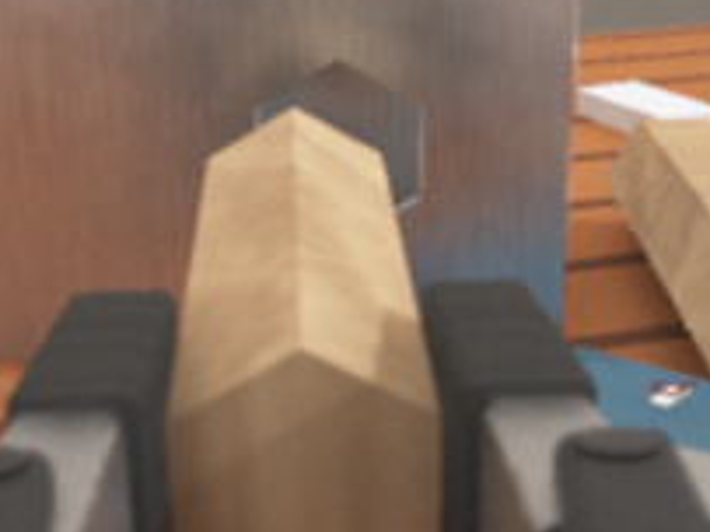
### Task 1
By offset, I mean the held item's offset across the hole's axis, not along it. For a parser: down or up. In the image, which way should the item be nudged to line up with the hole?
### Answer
up

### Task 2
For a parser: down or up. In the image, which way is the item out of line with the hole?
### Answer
down

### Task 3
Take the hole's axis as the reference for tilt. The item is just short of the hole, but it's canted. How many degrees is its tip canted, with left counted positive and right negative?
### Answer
+2.4°

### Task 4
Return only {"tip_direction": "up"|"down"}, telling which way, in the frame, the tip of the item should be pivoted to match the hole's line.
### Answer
{"tip_direction": "down"}

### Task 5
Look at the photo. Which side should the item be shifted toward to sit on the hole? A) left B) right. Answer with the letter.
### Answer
B

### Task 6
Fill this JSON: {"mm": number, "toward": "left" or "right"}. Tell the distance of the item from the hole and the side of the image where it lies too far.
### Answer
{"mm": 5.3, "toward": "left"}

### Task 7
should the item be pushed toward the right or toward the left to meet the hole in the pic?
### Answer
toward the right
